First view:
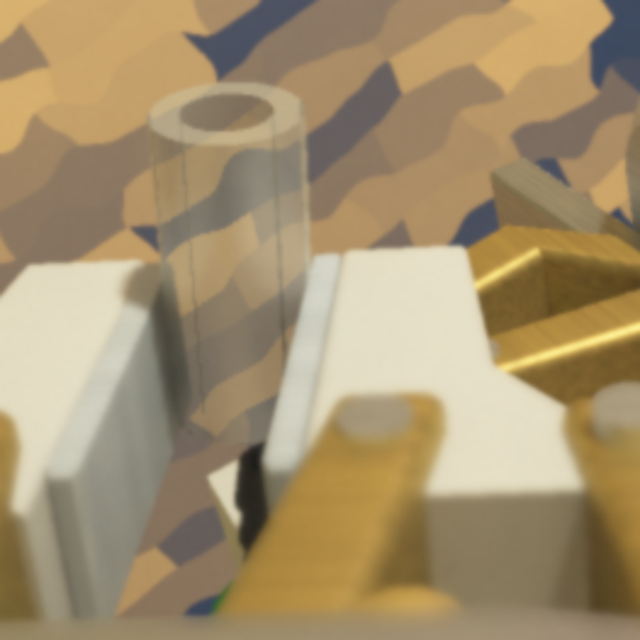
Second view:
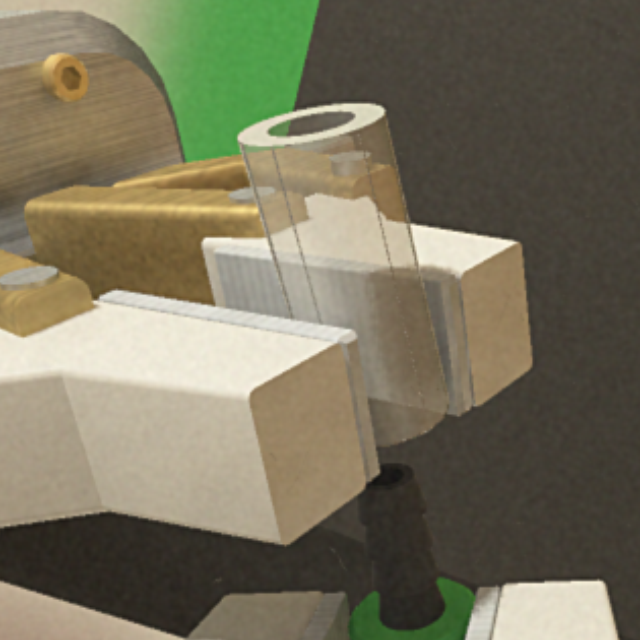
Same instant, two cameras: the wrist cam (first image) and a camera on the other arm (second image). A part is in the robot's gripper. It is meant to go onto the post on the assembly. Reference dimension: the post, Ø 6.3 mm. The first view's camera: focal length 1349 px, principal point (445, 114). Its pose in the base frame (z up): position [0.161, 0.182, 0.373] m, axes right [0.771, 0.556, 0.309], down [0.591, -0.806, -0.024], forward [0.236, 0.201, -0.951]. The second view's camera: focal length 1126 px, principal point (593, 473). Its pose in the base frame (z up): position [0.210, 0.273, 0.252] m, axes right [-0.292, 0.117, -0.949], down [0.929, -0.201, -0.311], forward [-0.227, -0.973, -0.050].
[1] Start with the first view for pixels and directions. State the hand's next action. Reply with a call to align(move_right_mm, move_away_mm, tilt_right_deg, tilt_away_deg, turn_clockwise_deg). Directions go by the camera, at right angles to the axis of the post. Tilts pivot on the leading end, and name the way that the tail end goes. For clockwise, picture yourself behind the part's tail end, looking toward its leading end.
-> align(1.3, -0.5, -2, 2, 0)
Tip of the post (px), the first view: (268, 459)
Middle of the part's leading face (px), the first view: (245, 403)
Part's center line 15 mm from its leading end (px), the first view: (234, 238)
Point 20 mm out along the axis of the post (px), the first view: (244, 239)
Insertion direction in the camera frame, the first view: [0.04, 0.92, 0.38]
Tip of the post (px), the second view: (385, 476)
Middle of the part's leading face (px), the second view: (387, 417)
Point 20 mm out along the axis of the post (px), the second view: (342, 259)
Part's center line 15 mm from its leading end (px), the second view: (345, 253)
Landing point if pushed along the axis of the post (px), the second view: (397, 469)
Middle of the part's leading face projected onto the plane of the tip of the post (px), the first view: (251, 458)
